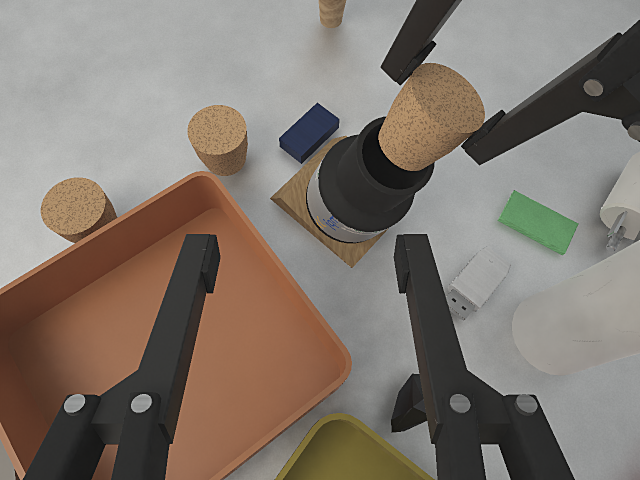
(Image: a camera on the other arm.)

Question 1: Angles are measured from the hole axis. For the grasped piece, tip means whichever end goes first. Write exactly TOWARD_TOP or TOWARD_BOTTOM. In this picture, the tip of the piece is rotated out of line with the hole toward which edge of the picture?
TOWARD_BOTTOM
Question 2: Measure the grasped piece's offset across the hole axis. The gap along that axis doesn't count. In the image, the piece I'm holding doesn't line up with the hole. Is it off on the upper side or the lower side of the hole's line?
upper
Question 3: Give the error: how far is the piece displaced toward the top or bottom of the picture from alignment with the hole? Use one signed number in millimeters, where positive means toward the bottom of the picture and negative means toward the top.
-1 mm
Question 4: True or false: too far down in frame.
False
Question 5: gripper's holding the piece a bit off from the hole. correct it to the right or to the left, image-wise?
to the left
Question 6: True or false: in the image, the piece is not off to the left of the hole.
True
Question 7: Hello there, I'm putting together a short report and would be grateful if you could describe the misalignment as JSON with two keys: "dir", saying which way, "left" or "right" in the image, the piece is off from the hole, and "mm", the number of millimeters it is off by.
{"dir": "right", "mm": 1}
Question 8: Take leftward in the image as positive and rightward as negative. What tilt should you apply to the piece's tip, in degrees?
-11°
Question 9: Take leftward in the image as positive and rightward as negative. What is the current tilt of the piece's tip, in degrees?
11°
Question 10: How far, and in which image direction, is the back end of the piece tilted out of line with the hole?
11° to the right
